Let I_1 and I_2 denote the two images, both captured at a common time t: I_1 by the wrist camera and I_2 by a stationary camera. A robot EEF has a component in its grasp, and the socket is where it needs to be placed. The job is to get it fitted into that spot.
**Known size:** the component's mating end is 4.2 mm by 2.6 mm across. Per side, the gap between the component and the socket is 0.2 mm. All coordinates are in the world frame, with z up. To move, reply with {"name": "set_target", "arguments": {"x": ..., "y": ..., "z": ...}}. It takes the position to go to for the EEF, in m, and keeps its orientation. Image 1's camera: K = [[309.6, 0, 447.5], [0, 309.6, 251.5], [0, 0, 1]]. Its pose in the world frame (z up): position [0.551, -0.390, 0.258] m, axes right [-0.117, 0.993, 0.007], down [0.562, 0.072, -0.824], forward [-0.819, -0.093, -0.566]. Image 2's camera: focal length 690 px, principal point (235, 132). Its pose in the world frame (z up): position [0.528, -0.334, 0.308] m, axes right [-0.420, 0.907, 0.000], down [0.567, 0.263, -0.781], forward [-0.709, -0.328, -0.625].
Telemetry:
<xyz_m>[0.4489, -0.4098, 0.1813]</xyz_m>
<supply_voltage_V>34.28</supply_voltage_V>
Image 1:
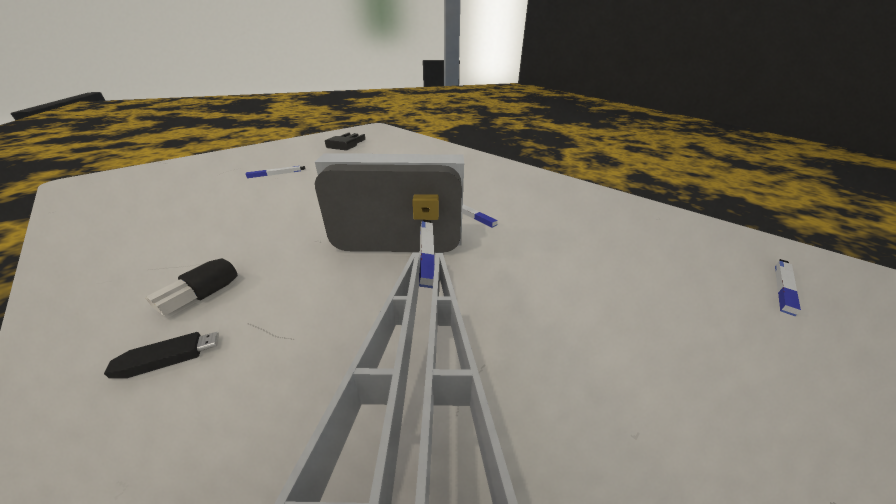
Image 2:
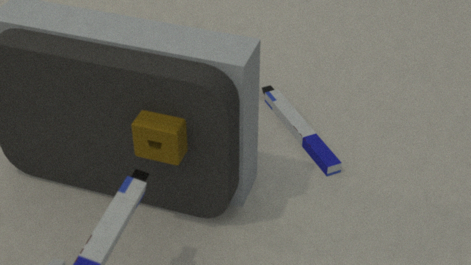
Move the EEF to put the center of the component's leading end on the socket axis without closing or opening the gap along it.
{"name": "set_target", "arguments": {"x": 0.4490, "y": -0.4109, "z": 0.1825}}

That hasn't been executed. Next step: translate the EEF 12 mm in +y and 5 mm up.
{"name": "set_target", "arguments": {"x": 0.4489, "y": -0.3978, "z": 0.1863}}

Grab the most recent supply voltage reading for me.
34.28 V
